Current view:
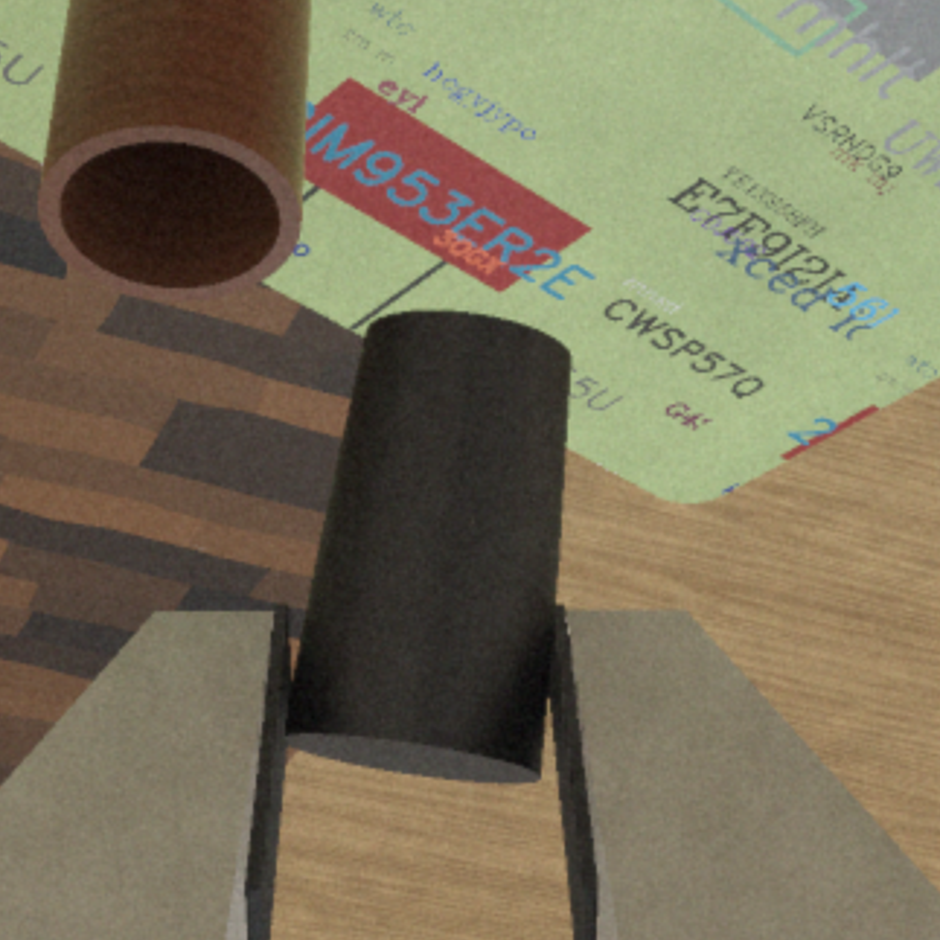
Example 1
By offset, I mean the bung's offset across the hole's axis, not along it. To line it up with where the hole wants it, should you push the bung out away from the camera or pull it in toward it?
Push out

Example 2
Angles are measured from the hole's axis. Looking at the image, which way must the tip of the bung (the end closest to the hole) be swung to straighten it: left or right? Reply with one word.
left

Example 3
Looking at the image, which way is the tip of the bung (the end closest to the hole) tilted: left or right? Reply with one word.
right

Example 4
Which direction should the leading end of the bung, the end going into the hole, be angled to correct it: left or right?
left

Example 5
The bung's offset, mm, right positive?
21.2 mm

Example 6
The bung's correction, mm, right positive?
-21.2 mm

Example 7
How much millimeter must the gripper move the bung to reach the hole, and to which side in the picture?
21.2 mm to the left

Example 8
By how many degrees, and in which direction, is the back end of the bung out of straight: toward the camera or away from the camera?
20°, away from the camera
